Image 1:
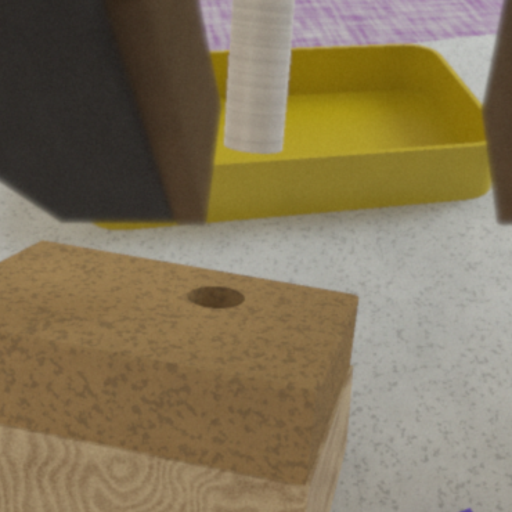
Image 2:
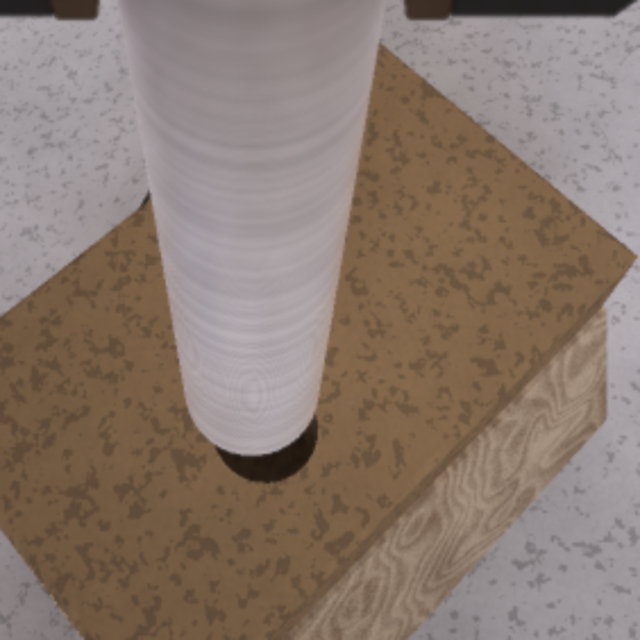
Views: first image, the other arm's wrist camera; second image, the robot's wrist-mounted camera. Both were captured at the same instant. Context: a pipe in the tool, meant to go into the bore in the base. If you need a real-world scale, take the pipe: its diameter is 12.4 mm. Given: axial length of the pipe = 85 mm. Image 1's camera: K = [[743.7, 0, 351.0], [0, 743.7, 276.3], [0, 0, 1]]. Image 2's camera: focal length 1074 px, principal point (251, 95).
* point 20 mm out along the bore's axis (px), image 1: (221, 213)
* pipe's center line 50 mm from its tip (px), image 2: (251, 96)
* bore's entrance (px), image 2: (265, 428)
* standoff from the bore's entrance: 34.9 mm
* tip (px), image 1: (253, 146)
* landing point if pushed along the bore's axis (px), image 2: (251, 477)
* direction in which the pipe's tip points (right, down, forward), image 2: [0.00, 0.54, 0.84]
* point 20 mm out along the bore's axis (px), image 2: (267, 376)
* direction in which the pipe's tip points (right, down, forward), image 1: [-0.12, 0.93, 0.35]
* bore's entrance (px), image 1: (216, 297)
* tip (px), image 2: (251, 387)
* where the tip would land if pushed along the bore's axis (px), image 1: (242, 295)
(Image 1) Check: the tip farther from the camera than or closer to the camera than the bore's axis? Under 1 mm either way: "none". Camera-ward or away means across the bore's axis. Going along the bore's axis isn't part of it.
farther
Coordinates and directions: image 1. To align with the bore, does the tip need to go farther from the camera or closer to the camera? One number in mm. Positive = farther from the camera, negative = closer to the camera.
-1.6
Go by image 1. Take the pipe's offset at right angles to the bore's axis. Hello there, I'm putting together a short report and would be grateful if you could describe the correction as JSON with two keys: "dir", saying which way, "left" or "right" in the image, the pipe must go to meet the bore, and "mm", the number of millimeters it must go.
{"dir": "left", "mm": 5.9}
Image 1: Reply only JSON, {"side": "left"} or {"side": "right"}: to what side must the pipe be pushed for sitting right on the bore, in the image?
{"side": "left"}
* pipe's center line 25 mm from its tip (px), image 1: (262, 25)
